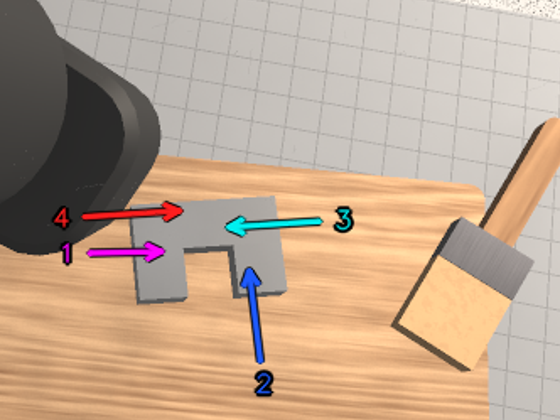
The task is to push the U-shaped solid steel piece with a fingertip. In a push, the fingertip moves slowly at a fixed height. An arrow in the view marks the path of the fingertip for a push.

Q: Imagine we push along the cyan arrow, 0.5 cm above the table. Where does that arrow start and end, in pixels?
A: From (319, 221) to (228, 227)

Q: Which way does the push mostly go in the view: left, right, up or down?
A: left

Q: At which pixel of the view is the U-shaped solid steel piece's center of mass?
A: (205, 245)

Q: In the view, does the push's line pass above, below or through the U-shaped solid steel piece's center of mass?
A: Above it

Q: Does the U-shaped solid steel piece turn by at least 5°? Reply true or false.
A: true
